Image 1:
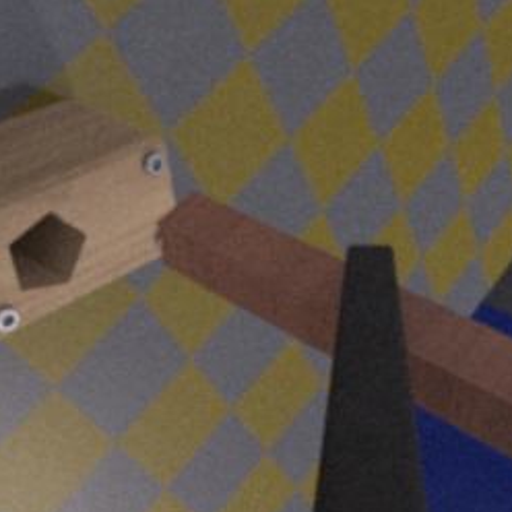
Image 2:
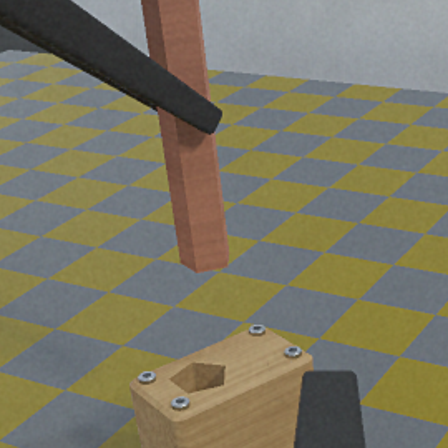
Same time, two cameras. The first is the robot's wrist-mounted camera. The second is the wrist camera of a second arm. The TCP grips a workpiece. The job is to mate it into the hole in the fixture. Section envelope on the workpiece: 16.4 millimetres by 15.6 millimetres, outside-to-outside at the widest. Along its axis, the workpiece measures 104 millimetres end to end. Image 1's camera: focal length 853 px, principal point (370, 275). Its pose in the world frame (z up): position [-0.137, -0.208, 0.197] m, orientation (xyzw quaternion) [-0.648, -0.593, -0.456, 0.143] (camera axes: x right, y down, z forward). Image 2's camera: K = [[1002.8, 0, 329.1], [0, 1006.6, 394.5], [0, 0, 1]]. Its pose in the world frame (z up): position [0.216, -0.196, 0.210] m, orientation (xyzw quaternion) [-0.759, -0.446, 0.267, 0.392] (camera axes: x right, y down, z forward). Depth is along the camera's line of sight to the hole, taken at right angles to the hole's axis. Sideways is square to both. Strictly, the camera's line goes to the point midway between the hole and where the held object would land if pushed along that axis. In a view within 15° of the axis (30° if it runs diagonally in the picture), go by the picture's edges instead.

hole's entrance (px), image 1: (48, 253)
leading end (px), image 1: (187, 230)
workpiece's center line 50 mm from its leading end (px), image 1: (373, 324)
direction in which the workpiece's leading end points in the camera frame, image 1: [-0.76, -0.36, 0.54]
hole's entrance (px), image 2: (199, 377)
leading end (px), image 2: (207, 261)
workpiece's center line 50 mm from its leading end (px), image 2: (186, 107)
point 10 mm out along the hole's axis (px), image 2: (195, 350)
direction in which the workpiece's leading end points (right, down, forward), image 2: [0.06, 0.83, 0.55]
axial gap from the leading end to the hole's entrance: 32.3 mm
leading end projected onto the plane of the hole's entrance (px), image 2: (218, 347)
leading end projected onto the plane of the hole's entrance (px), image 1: (95, 183)
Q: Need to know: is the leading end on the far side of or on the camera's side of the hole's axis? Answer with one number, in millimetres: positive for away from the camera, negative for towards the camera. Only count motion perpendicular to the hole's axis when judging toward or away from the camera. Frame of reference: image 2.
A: +17.1
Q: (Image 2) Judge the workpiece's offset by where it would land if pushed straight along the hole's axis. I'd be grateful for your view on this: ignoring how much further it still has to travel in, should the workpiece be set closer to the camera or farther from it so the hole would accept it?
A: closer
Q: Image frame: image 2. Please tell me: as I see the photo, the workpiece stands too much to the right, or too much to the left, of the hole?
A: Too much to the right
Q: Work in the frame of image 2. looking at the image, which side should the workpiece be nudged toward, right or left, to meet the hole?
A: left
